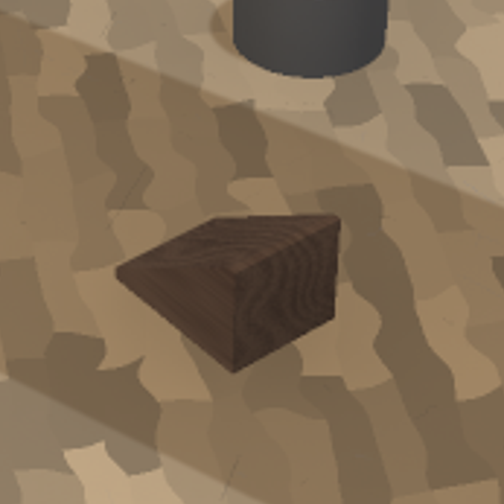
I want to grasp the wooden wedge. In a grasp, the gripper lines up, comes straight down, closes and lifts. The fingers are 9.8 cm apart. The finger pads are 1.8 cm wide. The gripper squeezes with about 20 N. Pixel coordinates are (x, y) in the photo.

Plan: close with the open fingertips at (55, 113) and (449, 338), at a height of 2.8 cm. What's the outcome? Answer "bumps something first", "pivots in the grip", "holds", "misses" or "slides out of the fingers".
misses
